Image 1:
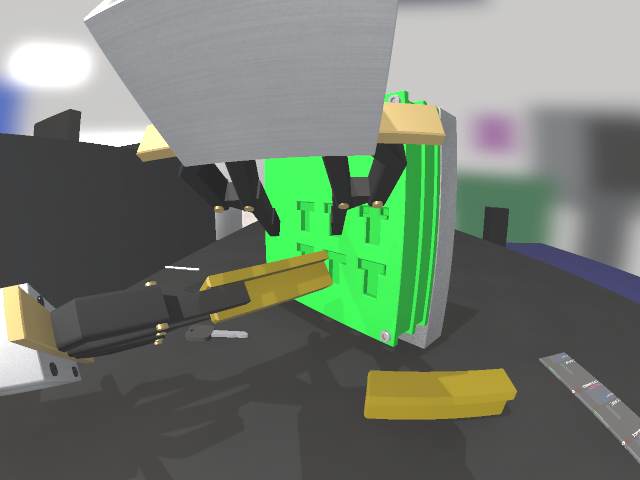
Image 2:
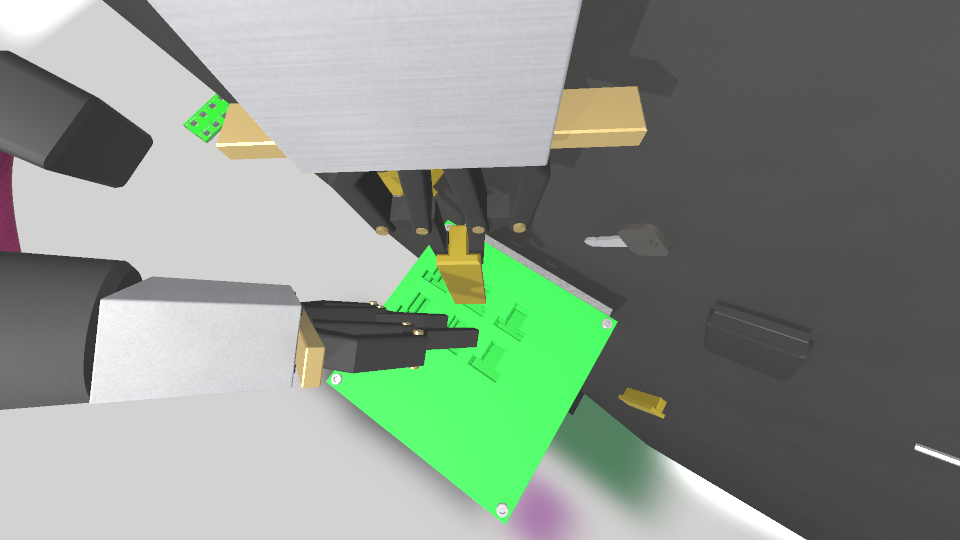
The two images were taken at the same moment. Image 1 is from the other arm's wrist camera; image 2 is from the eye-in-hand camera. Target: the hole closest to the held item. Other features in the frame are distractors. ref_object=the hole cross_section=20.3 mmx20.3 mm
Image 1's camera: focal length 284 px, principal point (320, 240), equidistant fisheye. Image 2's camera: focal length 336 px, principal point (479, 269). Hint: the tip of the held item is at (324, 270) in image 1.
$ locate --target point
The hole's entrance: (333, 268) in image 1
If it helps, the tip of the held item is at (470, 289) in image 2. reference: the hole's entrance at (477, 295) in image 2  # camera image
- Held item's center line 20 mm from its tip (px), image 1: (297, 278)
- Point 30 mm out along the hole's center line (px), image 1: (294, 277)
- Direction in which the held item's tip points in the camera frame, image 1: [0.75, -0.15, 0.65]
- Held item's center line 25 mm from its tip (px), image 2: (467, 277)
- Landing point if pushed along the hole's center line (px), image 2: (471, 293)
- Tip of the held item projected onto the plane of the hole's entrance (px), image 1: (337, 267)
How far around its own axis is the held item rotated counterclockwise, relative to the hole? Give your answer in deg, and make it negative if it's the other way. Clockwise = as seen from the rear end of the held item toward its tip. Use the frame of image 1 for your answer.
34
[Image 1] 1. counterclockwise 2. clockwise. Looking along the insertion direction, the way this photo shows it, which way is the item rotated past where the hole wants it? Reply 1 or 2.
1
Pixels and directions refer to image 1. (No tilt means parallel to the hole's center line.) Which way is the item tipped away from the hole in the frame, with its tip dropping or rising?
rising
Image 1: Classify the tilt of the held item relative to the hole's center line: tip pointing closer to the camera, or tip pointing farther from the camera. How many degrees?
1° farther
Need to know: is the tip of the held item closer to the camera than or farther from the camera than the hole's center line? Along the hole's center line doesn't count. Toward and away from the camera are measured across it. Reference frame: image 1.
Closer
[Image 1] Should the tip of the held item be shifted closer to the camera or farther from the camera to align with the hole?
Farther
